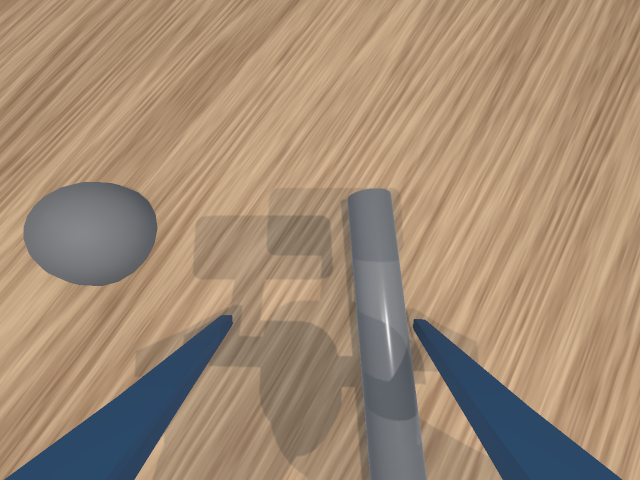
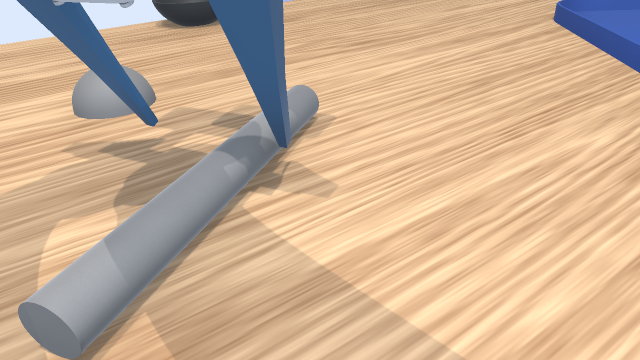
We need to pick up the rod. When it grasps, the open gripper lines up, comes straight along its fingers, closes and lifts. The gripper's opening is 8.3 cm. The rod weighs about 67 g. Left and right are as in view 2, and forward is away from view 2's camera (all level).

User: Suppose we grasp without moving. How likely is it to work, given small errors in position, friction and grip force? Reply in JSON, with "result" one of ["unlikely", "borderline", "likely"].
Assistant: {"result": "likely"}
